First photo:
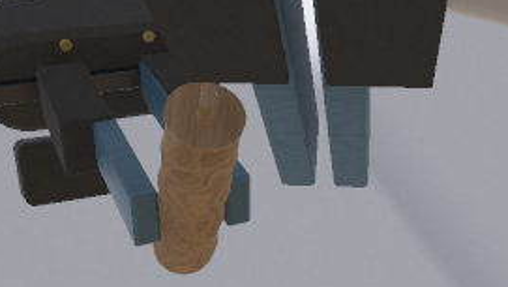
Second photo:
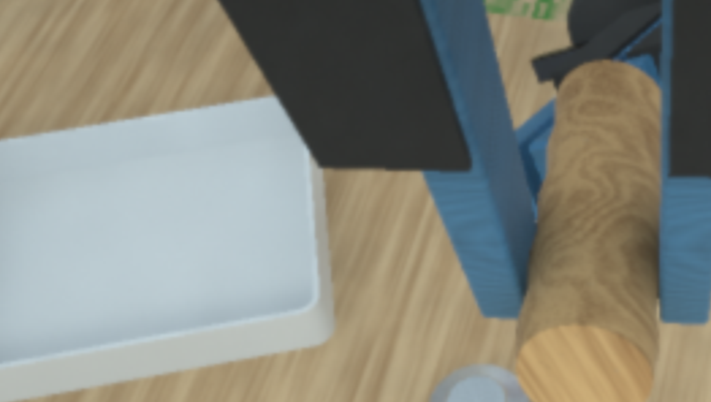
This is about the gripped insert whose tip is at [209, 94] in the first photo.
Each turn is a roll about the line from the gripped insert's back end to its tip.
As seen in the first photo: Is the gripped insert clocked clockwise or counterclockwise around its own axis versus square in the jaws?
Clockwise

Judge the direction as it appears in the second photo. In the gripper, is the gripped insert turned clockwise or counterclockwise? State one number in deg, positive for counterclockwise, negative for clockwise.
22
